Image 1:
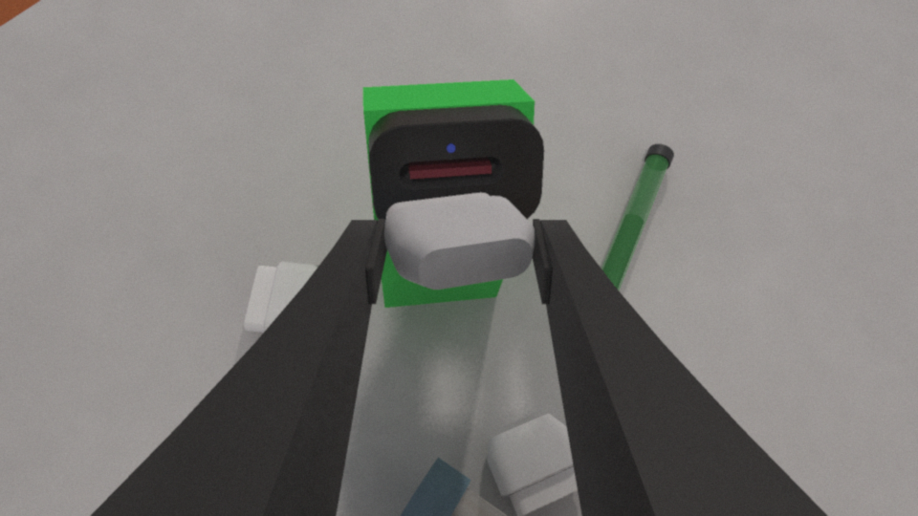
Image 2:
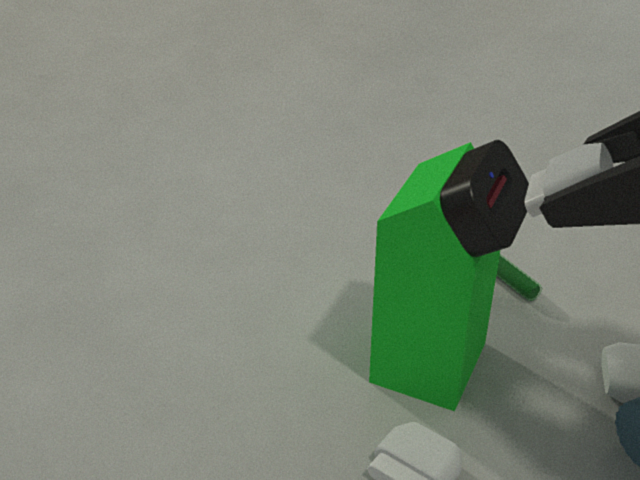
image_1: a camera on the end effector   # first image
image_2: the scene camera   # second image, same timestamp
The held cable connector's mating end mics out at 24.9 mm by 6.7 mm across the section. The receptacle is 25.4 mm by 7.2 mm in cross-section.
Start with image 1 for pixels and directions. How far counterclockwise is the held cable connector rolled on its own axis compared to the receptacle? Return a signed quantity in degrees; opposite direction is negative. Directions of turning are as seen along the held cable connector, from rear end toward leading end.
-1
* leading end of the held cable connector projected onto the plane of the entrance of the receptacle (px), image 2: [502, 206]
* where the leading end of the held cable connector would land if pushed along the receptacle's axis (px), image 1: [434, 190]
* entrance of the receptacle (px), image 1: [451, 173]
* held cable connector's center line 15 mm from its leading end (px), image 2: [574, 177]
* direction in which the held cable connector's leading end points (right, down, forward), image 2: [-0.78, 0.36, 0.52]
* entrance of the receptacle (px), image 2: [499, 190]
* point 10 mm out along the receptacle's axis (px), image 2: [525, 181]
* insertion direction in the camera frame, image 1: [-0.14, -0.49, 0.86]

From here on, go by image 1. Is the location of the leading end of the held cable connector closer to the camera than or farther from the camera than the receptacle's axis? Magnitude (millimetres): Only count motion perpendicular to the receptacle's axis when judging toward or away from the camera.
3 mm farther

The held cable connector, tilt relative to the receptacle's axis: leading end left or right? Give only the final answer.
left

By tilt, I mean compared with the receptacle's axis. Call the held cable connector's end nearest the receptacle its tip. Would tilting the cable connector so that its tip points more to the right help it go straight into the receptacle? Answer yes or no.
yes
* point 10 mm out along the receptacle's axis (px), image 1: [457, 189]
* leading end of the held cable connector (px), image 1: [440, 210]
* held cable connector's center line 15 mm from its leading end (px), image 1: [459, 239]
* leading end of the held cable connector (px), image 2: [532, 195]

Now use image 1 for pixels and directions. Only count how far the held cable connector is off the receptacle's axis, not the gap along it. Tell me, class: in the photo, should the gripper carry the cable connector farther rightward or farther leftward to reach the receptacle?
It should carry it farther rightward.

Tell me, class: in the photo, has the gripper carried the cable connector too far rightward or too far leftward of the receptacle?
It has carried it too far leftward.

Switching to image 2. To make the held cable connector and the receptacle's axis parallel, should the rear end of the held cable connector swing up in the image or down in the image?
down

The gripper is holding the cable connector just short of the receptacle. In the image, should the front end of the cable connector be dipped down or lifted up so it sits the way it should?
up
